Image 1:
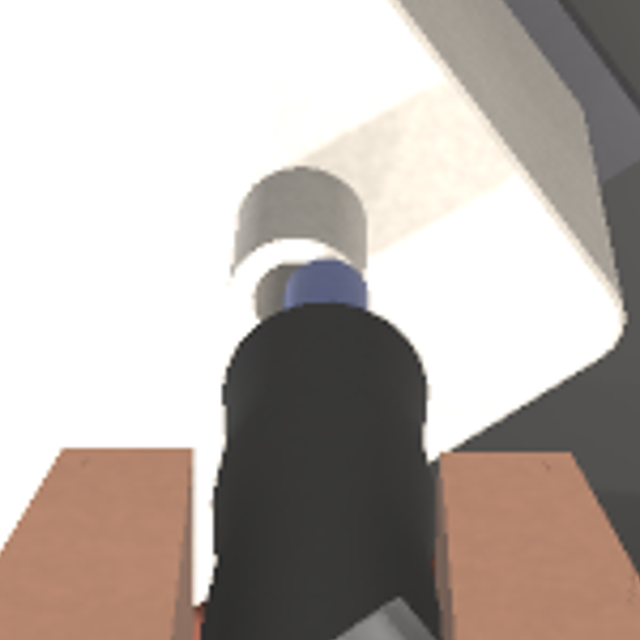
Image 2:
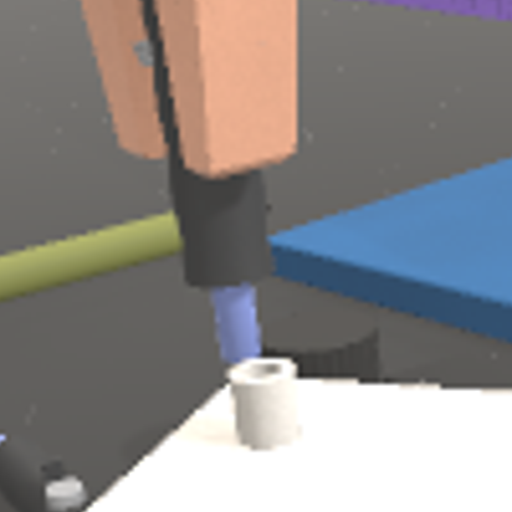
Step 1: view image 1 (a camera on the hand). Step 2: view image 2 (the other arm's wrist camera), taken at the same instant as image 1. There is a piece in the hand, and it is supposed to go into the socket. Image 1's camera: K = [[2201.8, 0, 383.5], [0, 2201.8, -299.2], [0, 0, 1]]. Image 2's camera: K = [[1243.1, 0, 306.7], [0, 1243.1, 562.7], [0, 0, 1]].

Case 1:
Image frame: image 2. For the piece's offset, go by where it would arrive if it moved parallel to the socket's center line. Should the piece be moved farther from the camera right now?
No
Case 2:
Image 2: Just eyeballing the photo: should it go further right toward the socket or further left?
It should go further right.
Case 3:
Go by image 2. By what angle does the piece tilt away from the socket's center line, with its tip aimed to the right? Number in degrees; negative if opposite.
0
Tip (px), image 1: (326, 293)
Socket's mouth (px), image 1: (296, 300)
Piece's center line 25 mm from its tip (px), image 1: (323, 579)
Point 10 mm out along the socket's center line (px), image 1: (290, 399)
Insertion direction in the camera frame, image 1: [0.00, -0.26, 0.97]
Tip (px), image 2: (241, 355)
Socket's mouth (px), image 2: (261, 370)
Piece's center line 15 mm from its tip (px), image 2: (223, 230)
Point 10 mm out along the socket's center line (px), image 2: (250, 289)
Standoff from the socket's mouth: 1.8 mm
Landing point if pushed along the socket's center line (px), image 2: (243, 369)
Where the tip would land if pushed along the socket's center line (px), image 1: (327, 277)
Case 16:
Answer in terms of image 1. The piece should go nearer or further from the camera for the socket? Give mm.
Further, 1.6 mm.
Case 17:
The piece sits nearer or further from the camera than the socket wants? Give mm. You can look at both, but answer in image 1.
Nearer, 1.6 mm.
